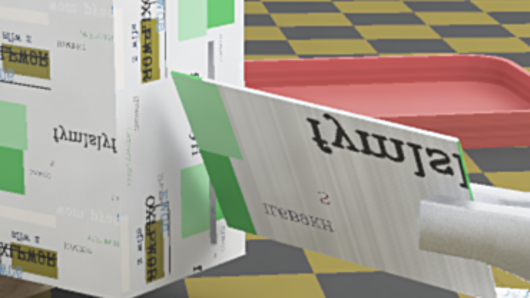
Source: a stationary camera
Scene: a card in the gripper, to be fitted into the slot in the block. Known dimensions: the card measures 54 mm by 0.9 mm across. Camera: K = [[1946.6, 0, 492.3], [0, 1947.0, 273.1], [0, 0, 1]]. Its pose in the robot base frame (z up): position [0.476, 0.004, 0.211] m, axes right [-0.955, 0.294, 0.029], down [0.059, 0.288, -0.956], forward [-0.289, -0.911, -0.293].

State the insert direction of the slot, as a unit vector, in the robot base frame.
[0.69, -0.73, 0.00]
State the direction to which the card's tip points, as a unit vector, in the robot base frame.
[0.67, -0.74, 0.06]
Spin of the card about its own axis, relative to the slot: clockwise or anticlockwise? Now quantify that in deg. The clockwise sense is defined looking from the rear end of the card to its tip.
anticlockwise, 29.2°
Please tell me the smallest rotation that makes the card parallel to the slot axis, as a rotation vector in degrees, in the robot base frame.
[3, 3, 1]
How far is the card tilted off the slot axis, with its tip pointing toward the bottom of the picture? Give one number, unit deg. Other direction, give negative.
-3.9
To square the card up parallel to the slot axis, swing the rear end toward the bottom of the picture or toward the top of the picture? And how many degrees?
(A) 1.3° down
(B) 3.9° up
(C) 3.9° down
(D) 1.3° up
B
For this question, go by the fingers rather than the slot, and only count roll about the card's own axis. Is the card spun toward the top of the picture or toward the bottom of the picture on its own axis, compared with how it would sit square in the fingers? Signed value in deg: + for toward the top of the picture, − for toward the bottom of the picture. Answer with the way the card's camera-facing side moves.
-30.4
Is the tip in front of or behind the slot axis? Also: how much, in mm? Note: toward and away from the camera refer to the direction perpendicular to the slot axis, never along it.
in front, 7.7 mm
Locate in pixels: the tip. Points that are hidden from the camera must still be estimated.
(200, 151)
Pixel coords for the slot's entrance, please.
(212, 144)
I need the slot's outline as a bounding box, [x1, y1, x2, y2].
[207, 40, 216, 246]
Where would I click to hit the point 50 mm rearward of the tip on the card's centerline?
(356, 192)
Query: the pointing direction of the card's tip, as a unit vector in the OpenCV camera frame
[-0.85, -0.23, 0.46]
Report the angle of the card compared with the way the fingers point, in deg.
3.9°
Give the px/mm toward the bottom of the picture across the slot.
3.8
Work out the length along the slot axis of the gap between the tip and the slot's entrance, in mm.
2.2 mm
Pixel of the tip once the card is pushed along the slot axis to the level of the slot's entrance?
(193, 150)
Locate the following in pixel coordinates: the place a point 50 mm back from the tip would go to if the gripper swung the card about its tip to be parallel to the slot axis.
(359, 179)
